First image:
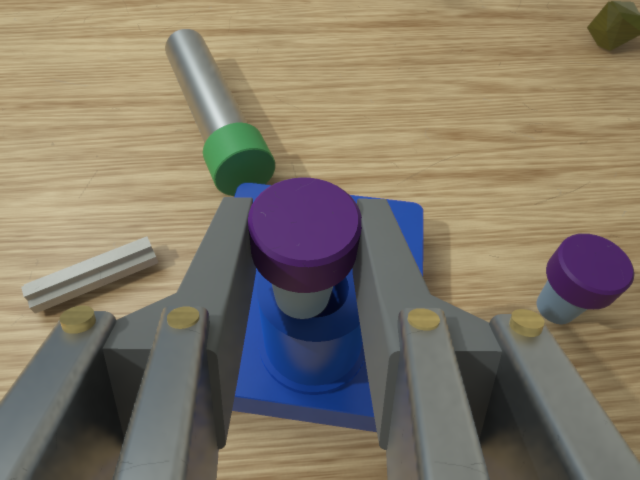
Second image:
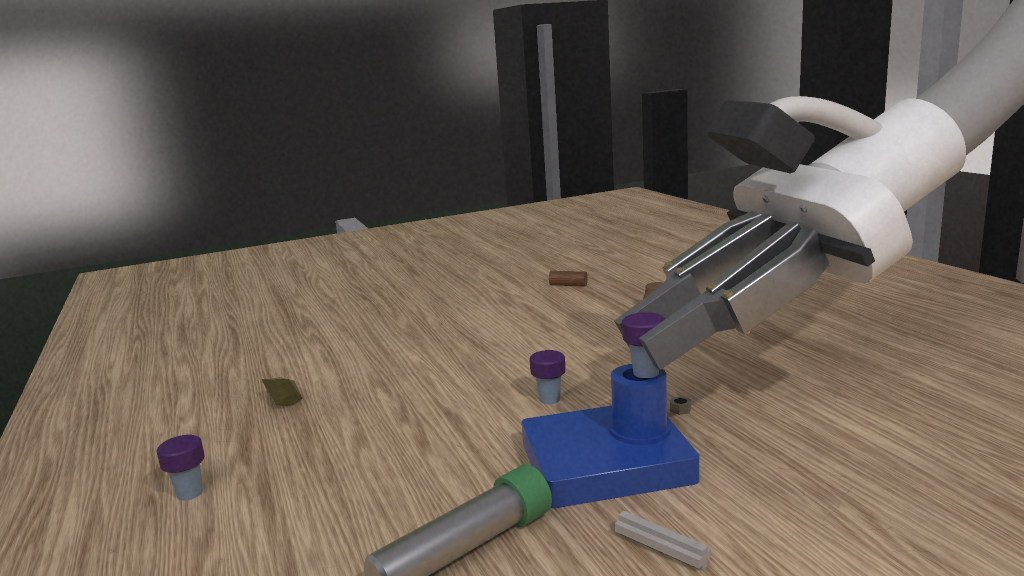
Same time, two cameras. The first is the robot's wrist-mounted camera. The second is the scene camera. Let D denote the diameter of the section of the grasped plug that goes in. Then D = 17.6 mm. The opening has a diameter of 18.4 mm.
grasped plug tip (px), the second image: (646, 373)
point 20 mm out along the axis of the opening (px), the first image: (317, 245)
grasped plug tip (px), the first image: (302, 294)
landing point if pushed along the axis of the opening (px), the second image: (646, 375)
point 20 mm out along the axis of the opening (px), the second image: (637, 342)
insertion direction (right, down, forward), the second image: [0.07, 0.95, 0.30]
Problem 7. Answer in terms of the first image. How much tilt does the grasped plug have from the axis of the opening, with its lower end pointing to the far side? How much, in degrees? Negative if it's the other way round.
-1
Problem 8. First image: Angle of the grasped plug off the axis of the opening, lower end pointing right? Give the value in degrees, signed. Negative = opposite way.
-1
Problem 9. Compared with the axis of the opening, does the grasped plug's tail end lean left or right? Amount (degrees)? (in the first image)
right, 1°
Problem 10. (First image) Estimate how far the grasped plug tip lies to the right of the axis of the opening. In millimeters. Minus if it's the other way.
-3.6
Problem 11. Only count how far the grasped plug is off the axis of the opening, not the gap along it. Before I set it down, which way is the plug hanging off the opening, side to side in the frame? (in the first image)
Left
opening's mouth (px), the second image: (638, 374)
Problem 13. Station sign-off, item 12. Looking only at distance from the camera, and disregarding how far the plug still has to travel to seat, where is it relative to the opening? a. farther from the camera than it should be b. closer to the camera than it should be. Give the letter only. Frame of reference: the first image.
b
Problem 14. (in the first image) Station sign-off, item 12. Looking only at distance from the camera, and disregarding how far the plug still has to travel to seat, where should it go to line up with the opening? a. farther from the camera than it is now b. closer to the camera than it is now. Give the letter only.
a
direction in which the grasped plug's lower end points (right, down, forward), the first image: [-0.04, 0.59, 0.80]
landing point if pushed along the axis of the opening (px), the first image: (302, 297)
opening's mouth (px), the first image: (315, 287)
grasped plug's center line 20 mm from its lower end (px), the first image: (303, 251)
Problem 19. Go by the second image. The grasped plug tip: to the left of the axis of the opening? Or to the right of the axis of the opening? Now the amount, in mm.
right, 4.5 mm
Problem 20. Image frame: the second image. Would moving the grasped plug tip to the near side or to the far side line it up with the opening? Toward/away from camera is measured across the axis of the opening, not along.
far side
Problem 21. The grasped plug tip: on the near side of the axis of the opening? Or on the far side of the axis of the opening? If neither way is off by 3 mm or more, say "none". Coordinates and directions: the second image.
none
